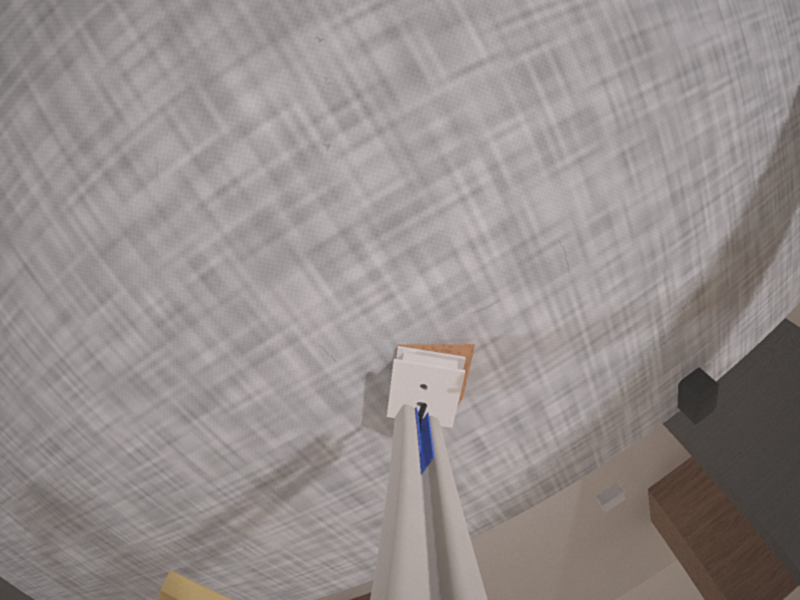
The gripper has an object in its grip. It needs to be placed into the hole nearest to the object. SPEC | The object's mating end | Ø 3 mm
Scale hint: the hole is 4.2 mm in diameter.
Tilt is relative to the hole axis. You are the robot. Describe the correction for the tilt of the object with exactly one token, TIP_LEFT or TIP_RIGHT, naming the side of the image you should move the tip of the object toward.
TIP_LEFT
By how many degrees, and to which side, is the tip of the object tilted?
6.5° to the right
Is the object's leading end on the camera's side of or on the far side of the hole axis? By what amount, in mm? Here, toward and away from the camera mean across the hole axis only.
1 mm to the far side
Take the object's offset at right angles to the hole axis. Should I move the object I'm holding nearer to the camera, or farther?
I should move it nearer.
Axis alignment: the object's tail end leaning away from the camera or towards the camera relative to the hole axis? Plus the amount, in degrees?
3.2° towards
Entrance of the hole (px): [423, 387]
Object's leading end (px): [424, 405]
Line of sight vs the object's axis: 35.2°
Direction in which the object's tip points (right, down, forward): [0.26, -0.31, 0.91]
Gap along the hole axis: 12 mm
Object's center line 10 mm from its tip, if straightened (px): [422, 418]
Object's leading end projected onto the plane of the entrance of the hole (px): [426, 390]
